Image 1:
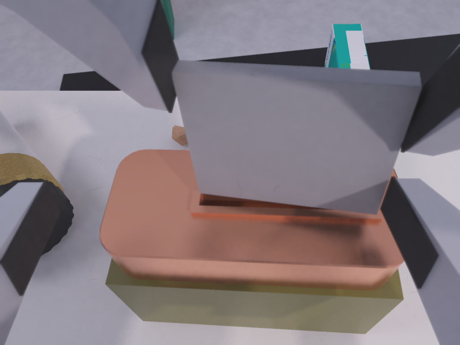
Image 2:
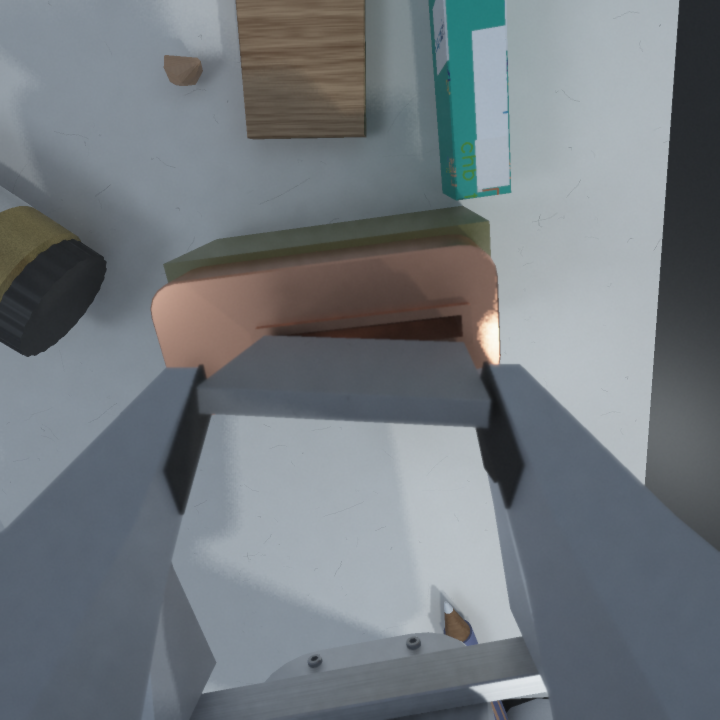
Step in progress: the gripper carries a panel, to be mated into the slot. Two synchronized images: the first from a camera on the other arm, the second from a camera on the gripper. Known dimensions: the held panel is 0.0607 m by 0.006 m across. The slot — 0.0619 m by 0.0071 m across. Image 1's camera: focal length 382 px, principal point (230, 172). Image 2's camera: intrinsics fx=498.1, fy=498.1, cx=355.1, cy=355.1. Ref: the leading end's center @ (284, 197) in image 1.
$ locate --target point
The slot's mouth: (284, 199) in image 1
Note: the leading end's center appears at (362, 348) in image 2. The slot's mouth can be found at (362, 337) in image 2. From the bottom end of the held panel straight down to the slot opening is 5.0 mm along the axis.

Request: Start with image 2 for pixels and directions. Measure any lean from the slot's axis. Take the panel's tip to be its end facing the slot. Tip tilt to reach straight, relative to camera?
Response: 6° toward the camera.
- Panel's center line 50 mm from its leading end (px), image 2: (339, 405)
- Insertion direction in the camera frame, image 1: [0.06, 0.56, 0.83]
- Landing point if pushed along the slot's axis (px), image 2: (362, 342)
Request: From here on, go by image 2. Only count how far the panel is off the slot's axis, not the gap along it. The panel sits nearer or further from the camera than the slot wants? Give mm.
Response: Further, 1.9 mm.
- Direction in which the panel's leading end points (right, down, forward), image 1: [0.08, 0.66, 0.75]
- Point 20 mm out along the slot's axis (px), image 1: (288, 168)
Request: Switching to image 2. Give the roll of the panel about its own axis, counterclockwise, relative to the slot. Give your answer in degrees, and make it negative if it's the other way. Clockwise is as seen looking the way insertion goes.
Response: -8
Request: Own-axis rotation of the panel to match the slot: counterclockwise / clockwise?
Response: Counterclockwise
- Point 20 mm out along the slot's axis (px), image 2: (359, 360)
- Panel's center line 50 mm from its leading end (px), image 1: (289, 76)
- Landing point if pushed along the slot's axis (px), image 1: (284, 204)
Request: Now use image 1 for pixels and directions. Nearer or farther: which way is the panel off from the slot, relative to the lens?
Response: Nearer
